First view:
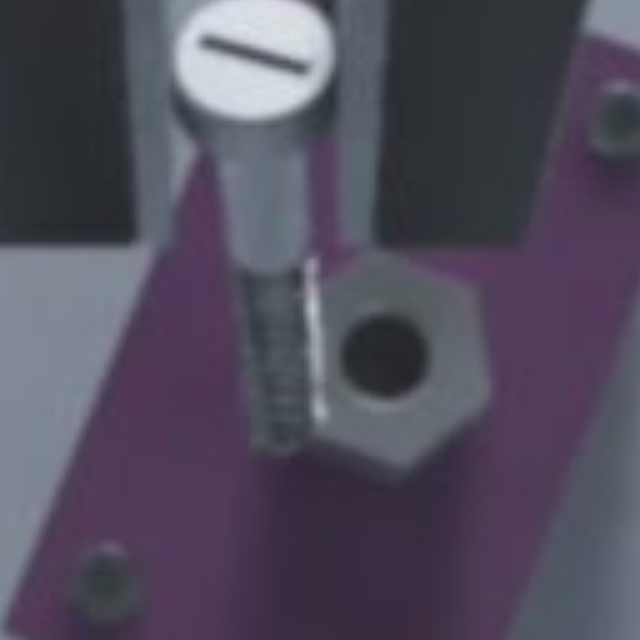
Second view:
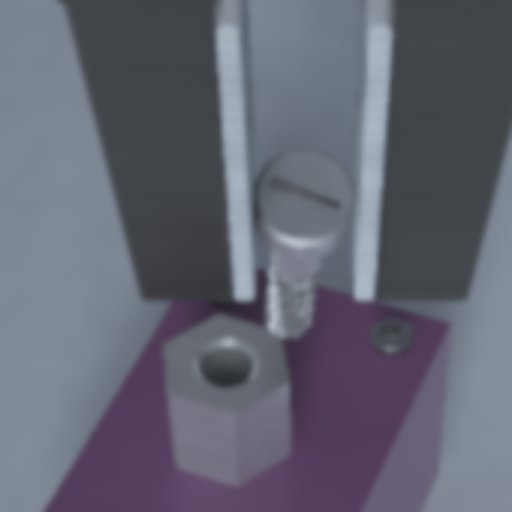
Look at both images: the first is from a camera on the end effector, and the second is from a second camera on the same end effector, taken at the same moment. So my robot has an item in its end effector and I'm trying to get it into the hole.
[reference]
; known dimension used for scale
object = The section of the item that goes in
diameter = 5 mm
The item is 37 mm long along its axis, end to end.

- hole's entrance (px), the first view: [385, 355]
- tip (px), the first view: [283, 422]
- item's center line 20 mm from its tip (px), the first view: [268, 240]
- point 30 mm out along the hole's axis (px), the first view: [406, 284]
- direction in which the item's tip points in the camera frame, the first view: [0.05, 0.58, 0.82]
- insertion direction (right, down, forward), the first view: [0.00, 0.16, 0.99]
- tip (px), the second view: [288, 317]
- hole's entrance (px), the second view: [226, 363]
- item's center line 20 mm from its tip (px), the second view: [296, 257]
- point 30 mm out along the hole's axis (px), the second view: [217, 154]
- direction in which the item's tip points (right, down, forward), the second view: [-0.05, 0.29, 0.95]
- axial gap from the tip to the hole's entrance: 2 mm
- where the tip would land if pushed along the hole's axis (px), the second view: [288, 331]
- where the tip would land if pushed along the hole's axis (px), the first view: [282, 426]
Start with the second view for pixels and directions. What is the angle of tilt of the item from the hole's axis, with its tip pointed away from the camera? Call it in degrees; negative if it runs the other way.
26
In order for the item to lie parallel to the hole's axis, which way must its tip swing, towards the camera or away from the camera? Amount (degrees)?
26° towards
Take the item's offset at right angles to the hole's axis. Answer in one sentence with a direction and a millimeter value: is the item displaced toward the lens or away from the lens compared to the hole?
It is displaced 4 mm away from the lens.
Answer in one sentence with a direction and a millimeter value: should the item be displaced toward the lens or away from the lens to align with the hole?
It should be displaced 4 mm toward the lens.
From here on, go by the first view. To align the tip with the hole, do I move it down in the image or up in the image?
up
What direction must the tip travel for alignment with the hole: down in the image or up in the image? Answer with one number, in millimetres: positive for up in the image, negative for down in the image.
5
